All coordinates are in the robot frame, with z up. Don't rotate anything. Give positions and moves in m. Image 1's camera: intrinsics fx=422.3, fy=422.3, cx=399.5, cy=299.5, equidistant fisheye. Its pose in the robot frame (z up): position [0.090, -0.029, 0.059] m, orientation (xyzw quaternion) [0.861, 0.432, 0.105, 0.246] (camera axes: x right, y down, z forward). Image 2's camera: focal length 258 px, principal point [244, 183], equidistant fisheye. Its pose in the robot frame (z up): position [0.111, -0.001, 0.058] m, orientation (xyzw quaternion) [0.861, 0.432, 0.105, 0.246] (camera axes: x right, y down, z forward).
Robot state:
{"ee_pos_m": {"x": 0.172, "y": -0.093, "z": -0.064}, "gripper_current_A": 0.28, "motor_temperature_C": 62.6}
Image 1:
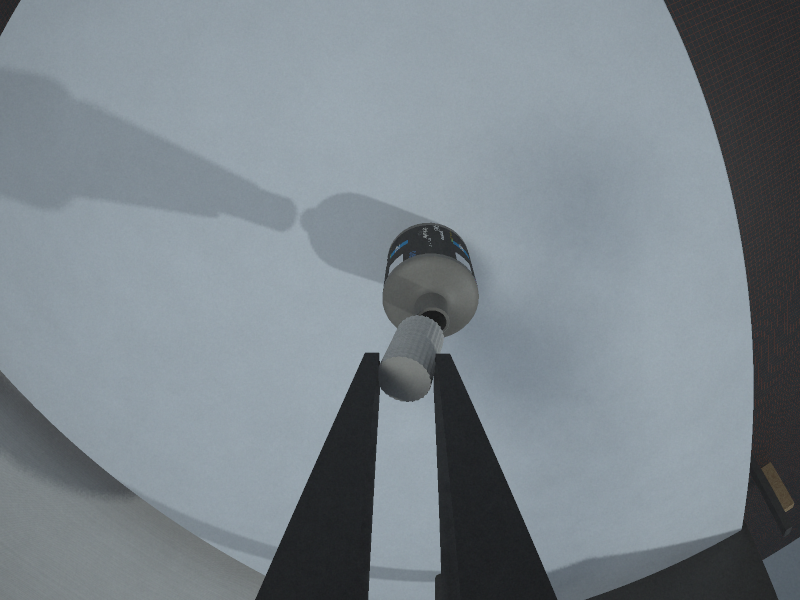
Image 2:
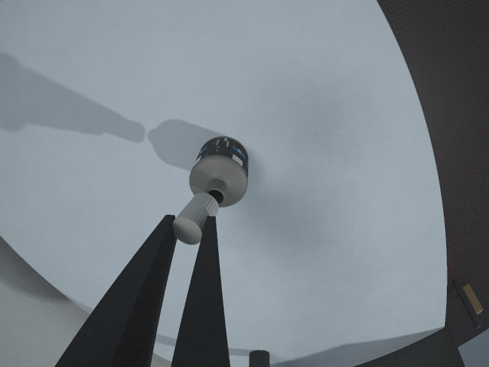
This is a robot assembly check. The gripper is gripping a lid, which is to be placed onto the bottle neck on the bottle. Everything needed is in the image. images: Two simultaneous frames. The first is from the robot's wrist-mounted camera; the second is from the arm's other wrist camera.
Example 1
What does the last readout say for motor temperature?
62.6 C
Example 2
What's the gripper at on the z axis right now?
-0.064 m
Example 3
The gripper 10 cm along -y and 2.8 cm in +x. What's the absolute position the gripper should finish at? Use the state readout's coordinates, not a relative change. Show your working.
Now at {"x": 0.172, "y": -0.093, "z": -0.064}
Move by {"x": 0.028, "y": -0.100, "z": 0.000}
x: 0.172 + 0.028 = 0.200
y: -0.093 - 0.100 = -0.193
z: -0.064 + 0.000 = -0.064
=> {"x": 0.200, "y": -0.193, "z": -0.064}
